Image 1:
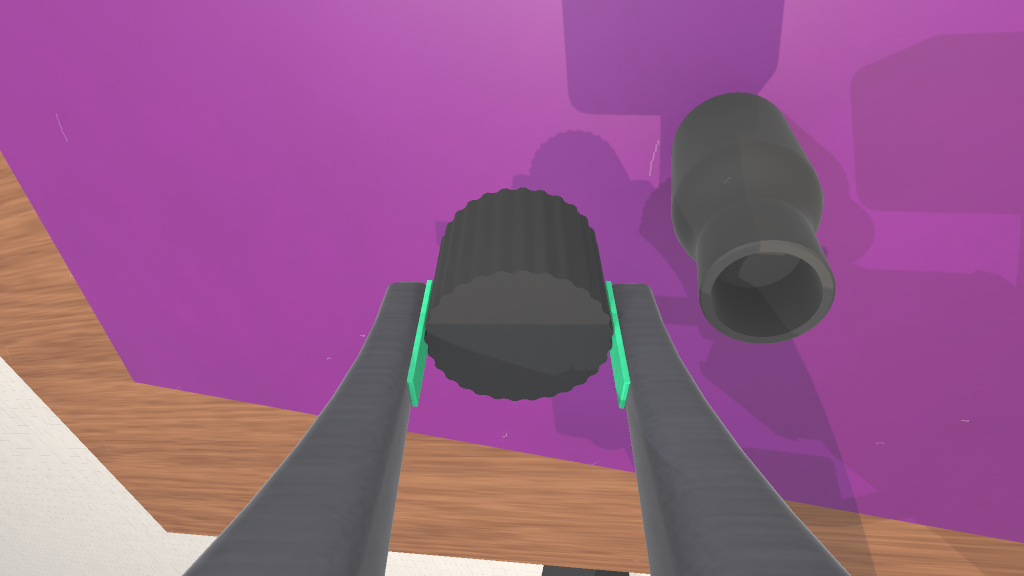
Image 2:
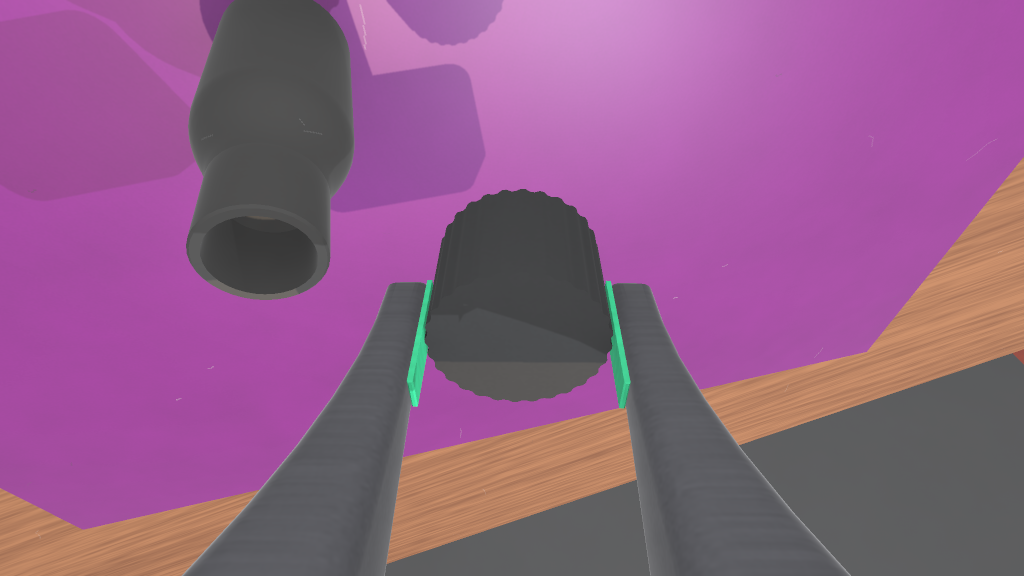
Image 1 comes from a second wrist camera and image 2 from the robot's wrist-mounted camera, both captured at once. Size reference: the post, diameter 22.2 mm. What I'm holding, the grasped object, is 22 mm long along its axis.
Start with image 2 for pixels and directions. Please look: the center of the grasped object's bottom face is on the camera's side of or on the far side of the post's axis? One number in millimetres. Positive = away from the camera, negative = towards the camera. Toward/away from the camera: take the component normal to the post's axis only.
1.0
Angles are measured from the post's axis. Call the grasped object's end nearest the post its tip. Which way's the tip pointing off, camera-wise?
Away from the camera.
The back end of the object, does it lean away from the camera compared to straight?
No
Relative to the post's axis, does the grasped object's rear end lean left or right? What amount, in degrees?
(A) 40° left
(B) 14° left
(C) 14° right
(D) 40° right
B
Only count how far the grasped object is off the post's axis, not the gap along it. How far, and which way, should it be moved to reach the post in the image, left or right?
44.1 mm left
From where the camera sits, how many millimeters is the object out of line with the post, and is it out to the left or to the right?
44.1 mm, to the right
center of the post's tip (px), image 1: (764,296)
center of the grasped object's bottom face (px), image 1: (519,256)
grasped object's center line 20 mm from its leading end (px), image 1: (518,335)
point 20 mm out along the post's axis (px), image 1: (783,371)
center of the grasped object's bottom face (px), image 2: (518,257)
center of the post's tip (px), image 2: (261,257)
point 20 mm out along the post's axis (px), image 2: (249,352)
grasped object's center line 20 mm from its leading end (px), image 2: (518,336)
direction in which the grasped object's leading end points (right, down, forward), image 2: [0.01, -0.66, 0.75]
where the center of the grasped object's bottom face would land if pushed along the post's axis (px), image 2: (512,239)
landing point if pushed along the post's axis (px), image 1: (525,243)
